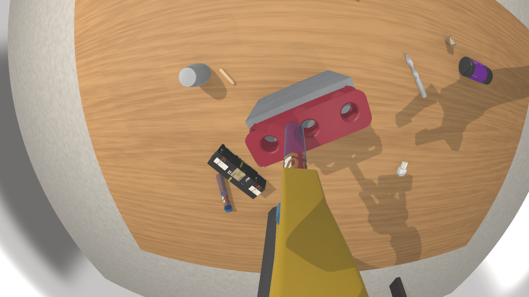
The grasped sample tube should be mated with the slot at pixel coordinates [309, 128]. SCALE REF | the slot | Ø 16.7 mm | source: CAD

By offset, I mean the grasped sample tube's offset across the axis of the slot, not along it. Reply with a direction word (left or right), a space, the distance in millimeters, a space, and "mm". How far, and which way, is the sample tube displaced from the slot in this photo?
left 13.3 mm
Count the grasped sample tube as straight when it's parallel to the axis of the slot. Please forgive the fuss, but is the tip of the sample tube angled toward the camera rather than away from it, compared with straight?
Yes
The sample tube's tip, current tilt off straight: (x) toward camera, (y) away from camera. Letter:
x
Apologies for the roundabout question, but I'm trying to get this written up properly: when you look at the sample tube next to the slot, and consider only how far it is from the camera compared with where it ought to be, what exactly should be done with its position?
Move it farther from the camera
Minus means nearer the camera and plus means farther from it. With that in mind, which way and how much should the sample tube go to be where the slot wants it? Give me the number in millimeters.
+6.7 mm
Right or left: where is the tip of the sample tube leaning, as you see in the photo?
right
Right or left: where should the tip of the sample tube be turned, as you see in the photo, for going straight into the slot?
left
